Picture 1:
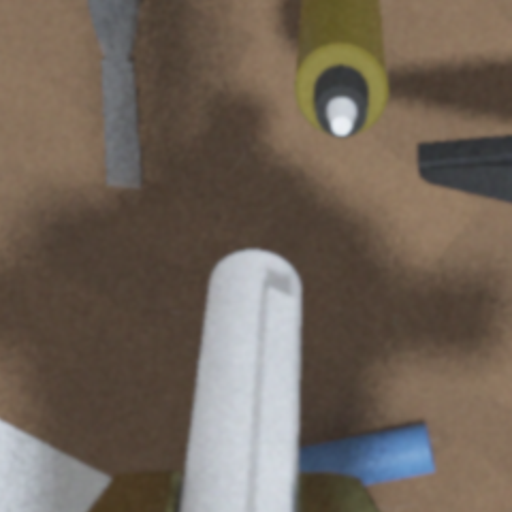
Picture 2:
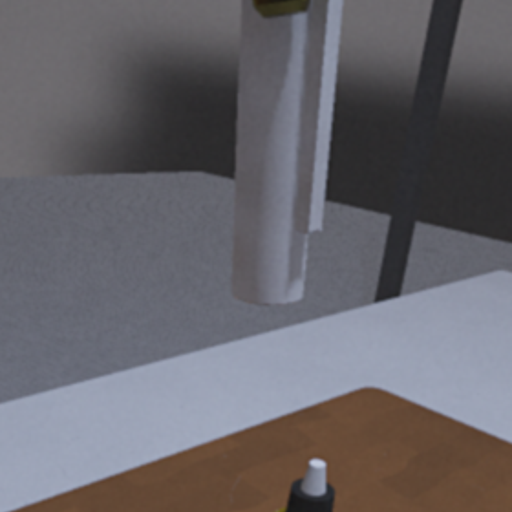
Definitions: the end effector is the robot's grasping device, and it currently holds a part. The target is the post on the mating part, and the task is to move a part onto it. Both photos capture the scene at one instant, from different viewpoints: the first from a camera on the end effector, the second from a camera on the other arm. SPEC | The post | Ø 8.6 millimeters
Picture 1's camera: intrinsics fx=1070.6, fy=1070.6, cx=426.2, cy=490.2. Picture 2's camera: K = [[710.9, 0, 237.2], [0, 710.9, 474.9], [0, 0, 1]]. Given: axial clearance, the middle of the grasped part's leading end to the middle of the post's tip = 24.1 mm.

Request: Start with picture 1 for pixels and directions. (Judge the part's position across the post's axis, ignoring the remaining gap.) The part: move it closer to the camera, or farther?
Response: Closer

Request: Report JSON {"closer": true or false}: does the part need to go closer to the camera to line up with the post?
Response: {"closer": true}

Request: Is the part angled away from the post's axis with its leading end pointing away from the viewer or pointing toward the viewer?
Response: Toward

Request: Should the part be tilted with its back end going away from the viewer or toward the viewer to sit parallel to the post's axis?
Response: Toward

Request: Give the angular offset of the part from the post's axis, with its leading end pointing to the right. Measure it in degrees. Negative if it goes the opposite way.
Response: -1

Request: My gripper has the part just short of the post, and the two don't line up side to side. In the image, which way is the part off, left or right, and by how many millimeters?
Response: Left, 10.3 mm

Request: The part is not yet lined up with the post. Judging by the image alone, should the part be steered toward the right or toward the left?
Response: Toward the right
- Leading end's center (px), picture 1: [255, 288]
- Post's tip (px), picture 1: [341, 125]
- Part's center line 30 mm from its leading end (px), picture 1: [244, 437]
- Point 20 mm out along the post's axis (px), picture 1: [341, 187]
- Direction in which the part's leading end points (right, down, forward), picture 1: [-0.07, -0.70, 0.72]
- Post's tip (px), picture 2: [317, 463]
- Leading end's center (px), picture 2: [266, 295]
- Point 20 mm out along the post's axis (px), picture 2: [337, 351]
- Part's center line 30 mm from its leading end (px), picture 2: [279, 92]
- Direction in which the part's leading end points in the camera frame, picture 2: [-0.04, 0.86, 0.50]
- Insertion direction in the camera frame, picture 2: [-0.10, 0.86, 0.49]
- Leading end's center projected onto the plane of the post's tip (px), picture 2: [251, 424]
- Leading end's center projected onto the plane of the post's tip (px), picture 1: [265, 206]
